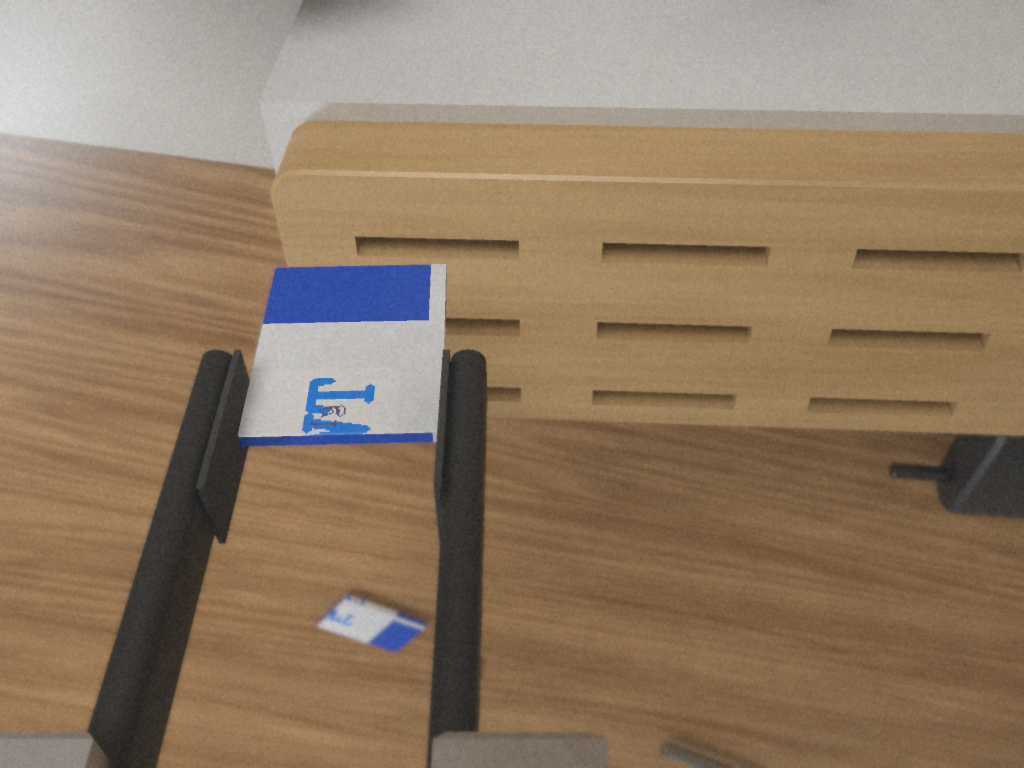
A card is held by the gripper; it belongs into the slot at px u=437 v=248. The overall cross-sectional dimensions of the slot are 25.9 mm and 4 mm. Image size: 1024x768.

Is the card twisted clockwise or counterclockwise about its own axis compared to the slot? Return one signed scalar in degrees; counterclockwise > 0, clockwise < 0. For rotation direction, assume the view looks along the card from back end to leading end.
-1

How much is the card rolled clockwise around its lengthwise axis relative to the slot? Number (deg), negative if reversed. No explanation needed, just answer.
1

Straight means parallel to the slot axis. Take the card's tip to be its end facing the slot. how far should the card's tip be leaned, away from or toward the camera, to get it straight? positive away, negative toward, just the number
-4°

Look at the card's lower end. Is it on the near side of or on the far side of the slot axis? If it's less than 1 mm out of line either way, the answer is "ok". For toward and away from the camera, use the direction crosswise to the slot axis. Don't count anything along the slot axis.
Near side

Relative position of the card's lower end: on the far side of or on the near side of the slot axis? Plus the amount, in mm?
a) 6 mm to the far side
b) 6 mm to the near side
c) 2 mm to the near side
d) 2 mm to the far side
b

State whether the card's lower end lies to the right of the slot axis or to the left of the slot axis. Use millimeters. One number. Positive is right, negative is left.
-10

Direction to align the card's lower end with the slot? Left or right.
Right

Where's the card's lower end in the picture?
(361, 270)

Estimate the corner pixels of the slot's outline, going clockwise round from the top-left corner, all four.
(354, 236), (518, 240), (519, 260), (357, 256)

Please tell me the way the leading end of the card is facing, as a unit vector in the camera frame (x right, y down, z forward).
[-0.03, -0.71, 0.71]

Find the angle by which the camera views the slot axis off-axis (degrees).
40°

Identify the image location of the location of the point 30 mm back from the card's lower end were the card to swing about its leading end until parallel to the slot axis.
(321, 433)

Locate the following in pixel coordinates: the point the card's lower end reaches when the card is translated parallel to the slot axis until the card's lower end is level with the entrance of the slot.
(378, 204)
